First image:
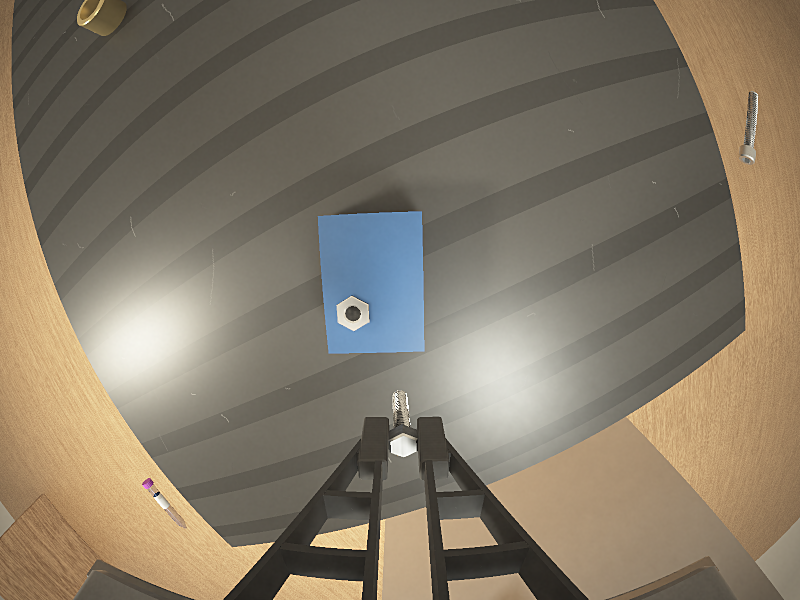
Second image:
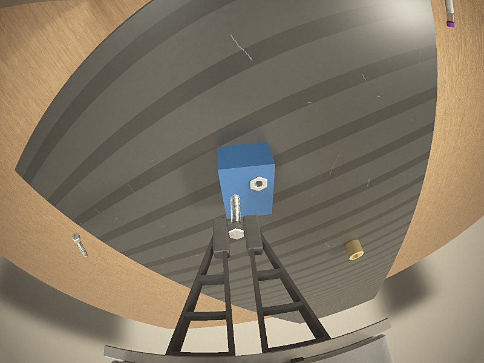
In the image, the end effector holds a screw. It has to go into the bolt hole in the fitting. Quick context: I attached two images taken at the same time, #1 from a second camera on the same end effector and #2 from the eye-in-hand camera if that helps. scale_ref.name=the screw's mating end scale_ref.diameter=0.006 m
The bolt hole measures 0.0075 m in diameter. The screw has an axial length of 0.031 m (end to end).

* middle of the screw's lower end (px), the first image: [399, 396]
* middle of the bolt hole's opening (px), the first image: [352, 314]
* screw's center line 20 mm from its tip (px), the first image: [402, 426]
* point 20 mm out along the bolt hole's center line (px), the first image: [346, 327]
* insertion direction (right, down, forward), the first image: [0.00, -0.25, 0.97]
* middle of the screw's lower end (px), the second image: [235, 197]
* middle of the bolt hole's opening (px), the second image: [258, 184]
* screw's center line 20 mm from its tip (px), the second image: [235, 220]
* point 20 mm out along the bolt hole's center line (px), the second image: [262, 201]
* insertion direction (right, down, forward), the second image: [-0.09, -0.68, 0.73]
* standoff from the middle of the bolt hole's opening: 34.4 mm
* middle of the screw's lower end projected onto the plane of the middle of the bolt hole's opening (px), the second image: [232, 165]
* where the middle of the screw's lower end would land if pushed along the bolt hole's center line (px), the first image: [399, 360]
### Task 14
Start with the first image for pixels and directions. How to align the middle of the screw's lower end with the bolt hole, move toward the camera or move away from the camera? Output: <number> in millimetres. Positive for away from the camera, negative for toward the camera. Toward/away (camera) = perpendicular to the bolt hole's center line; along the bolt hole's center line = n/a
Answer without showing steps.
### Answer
-19.1
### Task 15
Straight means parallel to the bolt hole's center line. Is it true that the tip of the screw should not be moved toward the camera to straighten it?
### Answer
Yes
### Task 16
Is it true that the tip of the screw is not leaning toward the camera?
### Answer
No
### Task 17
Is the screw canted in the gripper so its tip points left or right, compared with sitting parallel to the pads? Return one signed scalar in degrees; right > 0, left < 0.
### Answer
-2
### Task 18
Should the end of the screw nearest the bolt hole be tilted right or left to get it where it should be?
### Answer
right
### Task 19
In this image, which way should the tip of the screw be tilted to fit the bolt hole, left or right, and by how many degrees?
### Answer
Right, 3 degrees
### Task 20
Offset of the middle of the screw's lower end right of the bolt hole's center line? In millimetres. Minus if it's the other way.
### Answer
+26.0
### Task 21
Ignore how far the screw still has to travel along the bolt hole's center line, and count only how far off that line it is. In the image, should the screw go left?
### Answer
Yes
